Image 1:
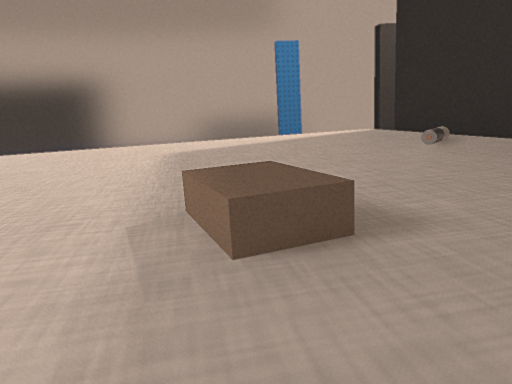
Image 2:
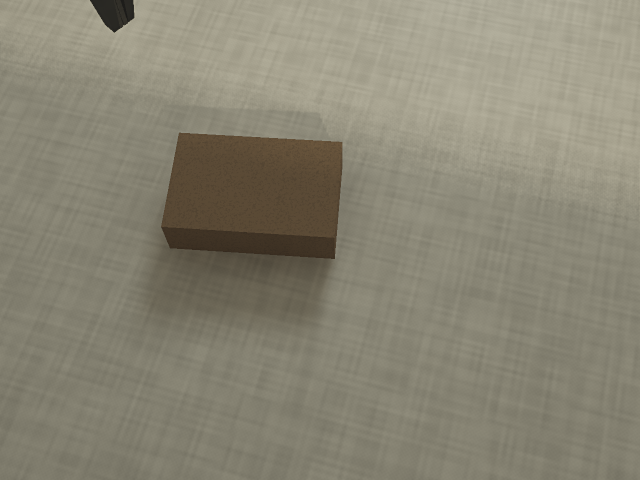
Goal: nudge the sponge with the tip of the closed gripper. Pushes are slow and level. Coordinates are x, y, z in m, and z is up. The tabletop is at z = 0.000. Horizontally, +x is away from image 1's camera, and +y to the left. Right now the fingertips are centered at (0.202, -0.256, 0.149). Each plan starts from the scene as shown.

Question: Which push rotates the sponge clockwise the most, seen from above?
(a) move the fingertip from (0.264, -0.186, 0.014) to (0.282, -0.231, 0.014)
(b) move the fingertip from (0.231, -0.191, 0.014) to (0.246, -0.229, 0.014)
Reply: (a)
